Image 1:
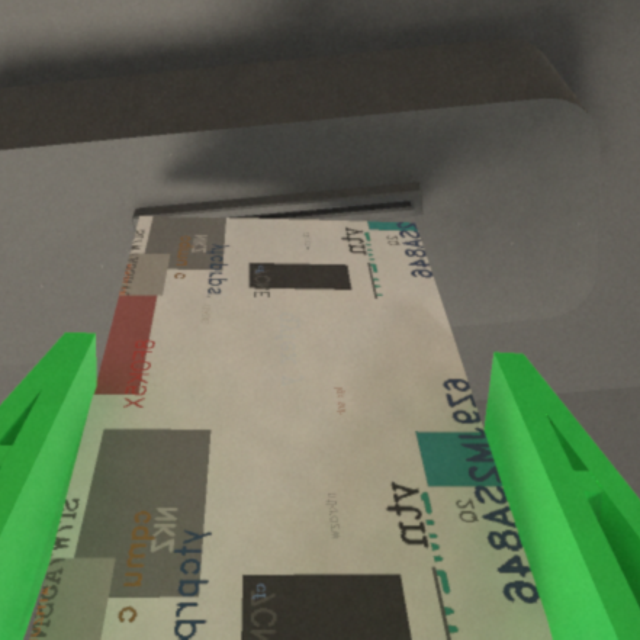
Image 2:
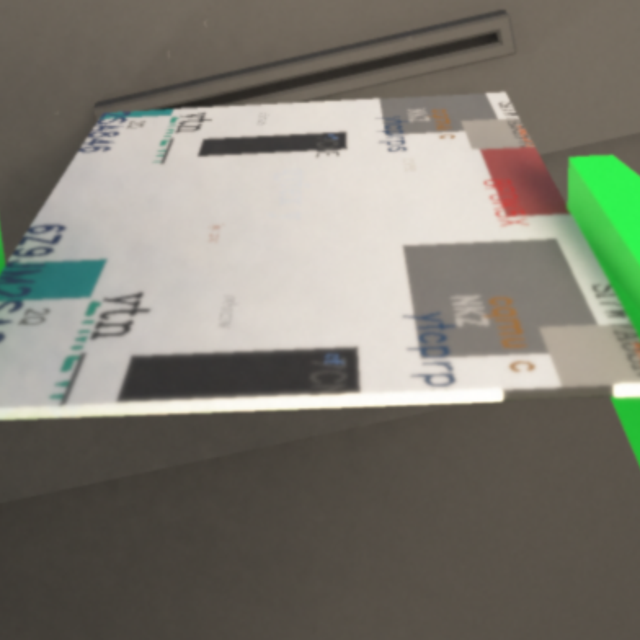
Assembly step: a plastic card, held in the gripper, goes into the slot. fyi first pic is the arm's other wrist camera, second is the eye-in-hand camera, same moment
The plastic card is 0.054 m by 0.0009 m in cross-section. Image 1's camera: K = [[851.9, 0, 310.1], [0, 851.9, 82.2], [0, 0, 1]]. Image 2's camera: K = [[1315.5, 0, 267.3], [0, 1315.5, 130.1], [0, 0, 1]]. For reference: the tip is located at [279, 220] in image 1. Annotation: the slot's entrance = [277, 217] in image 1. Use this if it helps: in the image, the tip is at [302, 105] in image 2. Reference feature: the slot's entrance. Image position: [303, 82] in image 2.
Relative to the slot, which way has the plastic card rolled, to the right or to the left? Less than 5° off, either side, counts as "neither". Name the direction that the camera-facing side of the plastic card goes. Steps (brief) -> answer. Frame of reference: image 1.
Across its tip, its midline runs from [147, 217] to [408, 223]
Matched to the slot, that would run from [149, 236] to [408, 205]
So it's rolled about 9° to the right
Answer: Right

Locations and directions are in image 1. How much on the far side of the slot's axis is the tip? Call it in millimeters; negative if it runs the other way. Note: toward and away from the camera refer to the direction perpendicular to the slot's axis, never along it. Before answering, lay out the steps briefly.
Image 1: tip at [279, 220], slot at [277, 217]
Image 2: tip at [302, 105], slot at [303, 82]
Let g be the gap along the axis, d the offset away from image 1's camera, and s the offset to the right in image 1
s ≈ 0.4 mm
In image 1 it looks 0.7 mm out along the axis: 0.51 g + 0.86 d = 0.7
In image 2 it looks 3.1 mm out along the axis: 0.22 g - 0.97 d - 0.11 s = 3.1
Solving: g = 4.9 mm, d = -2.1 mm
Answer: -2.1

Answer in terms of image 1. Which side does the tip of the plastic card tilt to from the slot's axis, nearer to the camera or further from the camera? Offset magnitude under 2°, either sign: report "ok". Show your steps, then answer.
Tip at [279, 220]
50 mm back along its center line: [286, 401]
If it were straight, that would be at [267, 404]
The difference has a component of 3.8 px nearer to the camera
At about 5.59 px/mm, that's 3.8 / 5.59 = 0.7 mm
Its back end leans asin(0.7 / 50) = 1° that way, so its tip points further from the camera
Answer: ok

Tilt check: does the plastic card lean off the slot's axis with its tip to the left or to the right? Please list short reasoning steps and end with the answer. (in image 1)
Tip at [279, 220]
50 mm back along its center line: [286, 401]
If it were straight, that would be at [267, 404]
The difference has a component of 18.4 px to the right
At about 7.06 px/mm, that's 18.4 / 7.06 = 2.6 mm
Its back end leans asin(2.6 / 50) = 3° that way, so its tip points to the left
Answer: Left
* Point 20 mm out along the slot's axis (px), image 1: [273, 274]
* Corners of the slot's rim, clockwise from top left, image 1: [148, 226], [406, 202], [407, 208], [149, 231]
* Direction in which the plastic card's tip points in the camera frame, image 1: [-0.06, -0.36, 0.93]
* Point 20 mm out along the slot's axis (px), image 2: [309, 117]
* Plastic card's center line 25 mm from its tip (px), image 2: [298, 159]
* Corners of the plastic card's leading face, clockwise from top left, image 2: [113, 112], [494, 92], [494, 99], [114, 118]
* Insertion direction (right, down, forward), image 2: [-0.01, -0.25, 0.97]
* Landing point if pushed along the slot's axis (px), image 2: [301, 97]
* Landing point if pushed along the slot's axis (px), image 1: [279, 208]

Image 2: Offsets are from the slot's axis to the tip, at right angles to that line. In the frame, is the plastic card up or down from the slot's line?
It's down from the line in the frame.

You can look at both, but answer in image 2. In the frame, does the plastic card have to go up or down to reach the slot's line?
It has to go up in the frame.
